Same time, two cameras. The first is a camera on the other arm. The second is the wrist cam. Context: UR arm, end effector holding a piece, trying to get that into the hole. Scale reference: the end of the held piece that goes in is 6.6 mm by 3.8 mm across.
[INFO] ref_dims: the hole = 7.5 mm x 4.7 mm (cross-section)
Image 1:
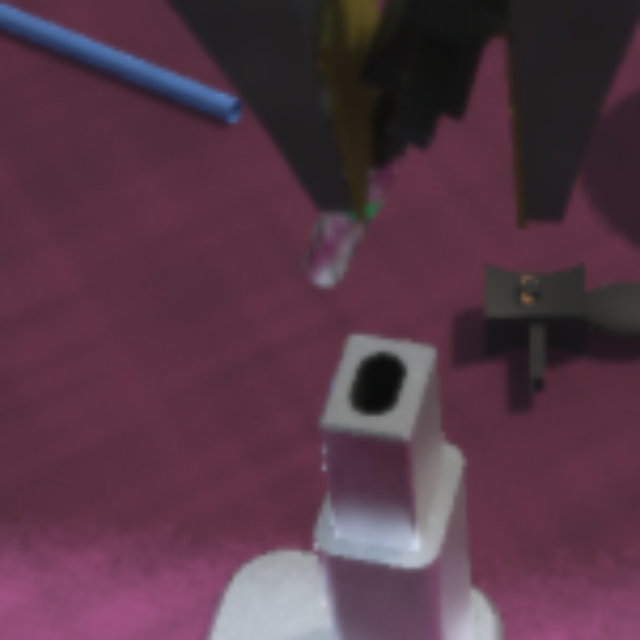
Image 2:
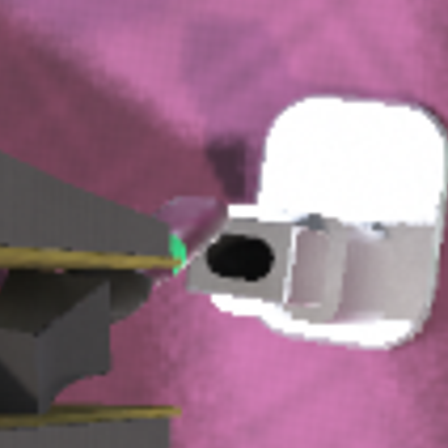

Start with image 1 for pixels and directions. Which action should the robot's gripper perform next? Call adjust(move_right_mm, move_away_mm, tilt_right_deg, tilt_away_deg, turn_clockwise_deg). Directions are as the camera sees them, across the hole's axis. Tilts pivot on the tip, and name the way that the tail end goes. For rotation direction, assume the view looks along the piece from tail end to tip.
adjust(3.1, -1.2, -18, 13, 1)

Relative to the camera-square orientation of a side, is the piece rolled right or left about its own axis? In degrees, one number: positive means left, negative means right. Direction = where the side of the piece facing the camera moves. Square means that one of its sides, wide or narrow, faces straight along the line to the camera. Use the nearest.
-7

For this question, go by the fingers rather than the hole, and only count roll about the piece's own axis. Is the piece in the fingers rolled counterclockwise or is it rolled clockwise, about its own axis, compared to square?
clockwise
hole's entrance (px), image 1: (377, 383)
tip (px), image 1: (327, 255)
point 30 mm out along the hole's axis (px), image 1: (353, 155)
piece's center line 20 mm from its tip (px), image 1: (389, 127)
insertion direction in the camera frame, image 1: [0.02, 0.58, 0.82]
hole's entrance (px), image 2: (239, 257)
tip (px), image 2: (201, 215)
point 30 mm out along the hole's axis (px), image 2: (157, 242)
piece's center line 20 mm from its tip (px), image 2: (111, 281)
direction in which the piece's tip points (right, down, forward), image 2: [0.44, -0.34, 0.83]
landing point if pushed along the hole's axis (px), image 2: (244, 225)
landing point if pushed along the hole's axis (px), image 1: (342, 377)
